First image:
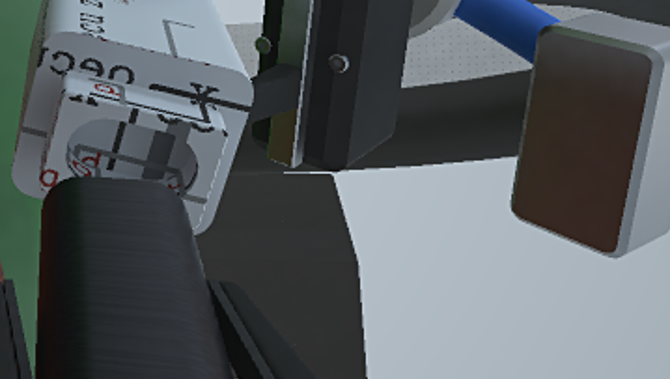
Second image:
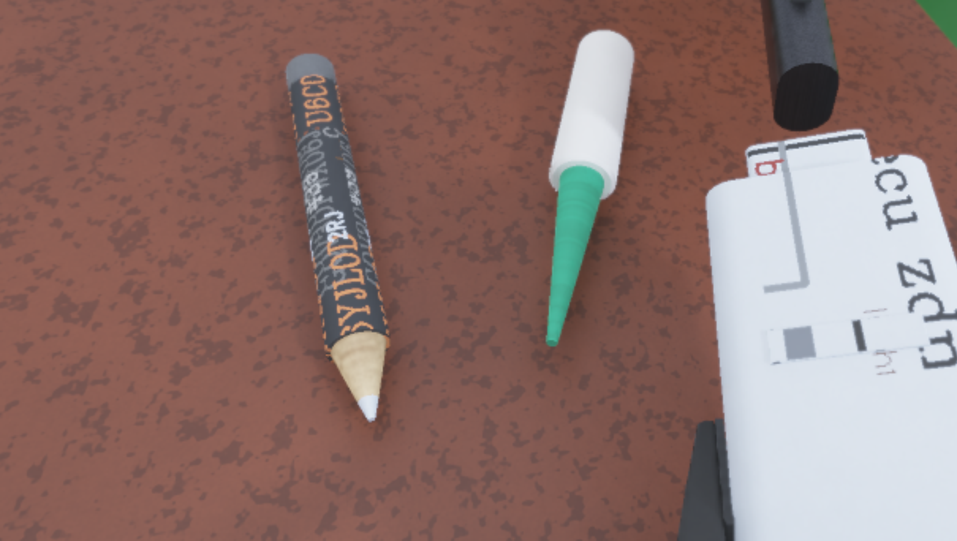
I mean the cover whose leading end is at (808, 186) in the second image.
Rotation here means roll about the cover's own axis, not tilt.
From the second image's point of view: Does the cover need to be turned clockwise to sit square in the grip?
yes
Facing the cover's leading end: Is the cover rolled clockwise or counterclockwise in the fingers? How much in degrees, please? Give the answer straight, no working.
10.9° clockwise
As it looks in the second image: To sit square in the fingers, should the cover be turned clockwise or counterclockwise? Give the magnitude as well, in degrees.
10.9° clockwise
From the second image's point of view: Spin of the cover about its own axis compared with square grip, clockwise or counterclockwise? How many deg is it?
10.9° counterclockwise
